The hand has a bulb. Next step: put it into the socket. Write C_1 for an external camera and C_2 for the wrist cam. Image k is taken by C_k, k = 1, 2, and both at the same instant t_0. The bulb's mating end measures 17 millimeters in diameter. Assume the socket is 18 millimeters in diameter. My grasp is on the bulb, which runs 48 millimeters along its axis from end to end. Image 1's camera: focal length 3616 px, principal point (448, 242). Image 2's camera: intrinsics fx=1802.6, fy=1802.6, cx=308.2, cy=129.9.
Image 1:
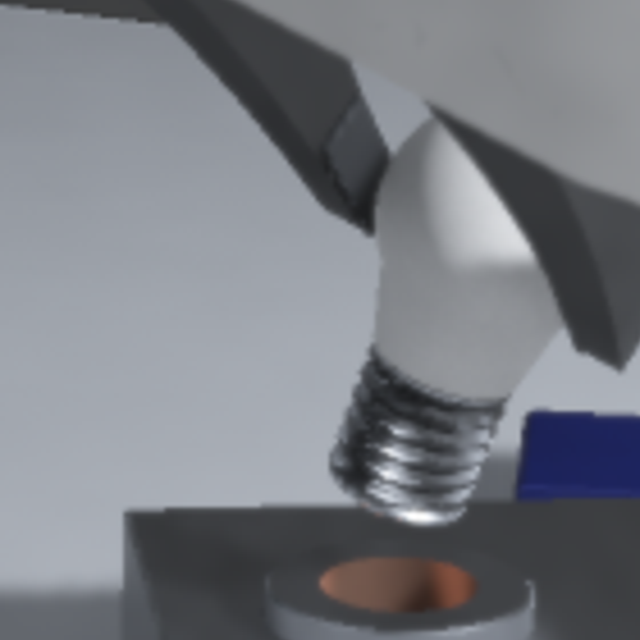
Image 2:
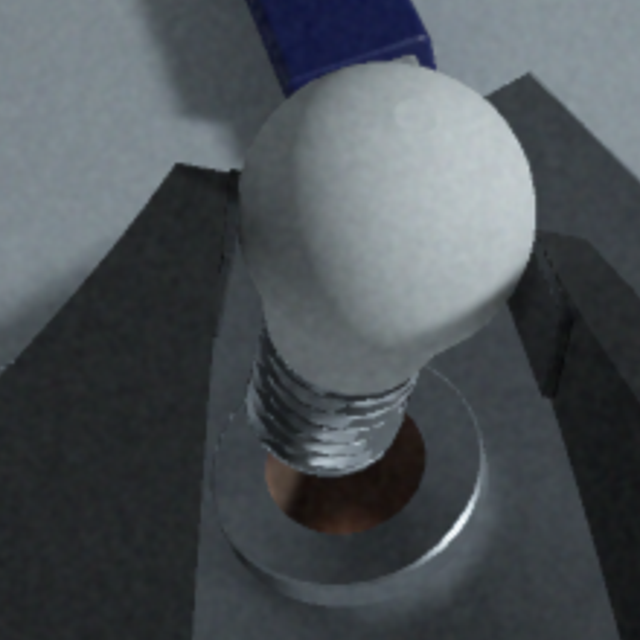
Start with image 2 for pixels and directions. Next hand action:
Tilt the bulb's back end 18 degrees to the left and 7 degrees further from the camera, pivoting on its lower end. Shift the bulb 0.9 mm to the right and 0.5 mm further from the camera. Then push it straight in.
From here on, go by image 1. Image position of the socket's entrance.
(399, 584)
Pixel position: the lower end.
(394, 487)
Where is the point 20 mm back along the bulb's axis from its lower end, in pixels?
(454, 336)
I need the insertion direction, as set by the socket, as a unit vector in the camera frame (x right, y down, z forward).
[-0.04, 0.97, 0.25]
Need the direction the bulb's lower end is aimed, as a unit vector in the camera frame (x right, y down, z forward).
[-0.34, 0.86, 0.38]
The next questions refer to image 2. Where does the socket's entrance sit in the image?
(345, 461)
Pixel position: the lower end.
(321, 409)
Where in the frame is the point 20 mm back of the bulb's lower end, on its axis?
(355, 302)
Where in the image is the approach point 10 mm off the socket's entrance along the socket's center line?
(330, 412)
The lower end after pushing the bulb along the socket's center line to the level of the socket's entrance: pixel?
(339, 468)
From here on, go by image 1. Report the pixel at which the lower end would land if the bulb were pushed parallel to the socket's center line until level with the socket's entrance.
(391, 585)
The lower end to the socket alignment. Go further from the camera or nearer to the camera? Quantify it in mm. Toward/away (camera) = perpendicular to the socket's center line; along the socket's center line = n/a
0.4 mm further
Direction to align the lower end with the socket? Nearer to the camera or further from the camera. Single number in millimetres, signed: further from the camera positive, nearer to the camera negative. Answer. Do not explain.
+0.4
